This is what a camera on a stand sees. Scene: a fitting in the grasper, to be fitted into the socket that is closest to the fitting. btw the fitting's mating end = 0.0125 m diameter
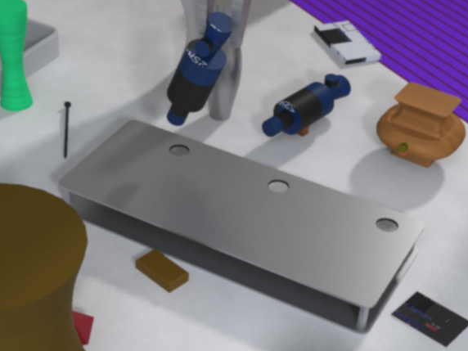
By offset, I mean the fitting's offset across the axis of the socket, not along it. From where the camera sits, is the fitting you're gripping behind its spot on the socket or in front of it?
In front

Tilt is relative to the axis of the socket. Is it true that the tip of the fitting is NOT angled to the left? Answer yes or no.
no

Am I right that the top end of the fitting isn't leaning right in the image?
No

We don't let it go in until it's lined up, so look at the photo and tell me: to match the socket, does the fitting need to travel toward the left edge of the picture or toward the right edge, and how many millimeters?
Toward the right edge, 3.0 mm

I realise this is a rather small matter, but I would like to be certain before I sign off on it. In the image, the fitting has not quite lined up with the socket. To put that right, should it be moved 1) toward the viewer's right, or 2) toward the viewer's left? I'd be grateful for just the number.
1

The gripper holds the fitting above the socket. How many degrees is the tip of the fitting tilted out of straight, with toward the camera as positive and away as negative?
-12°
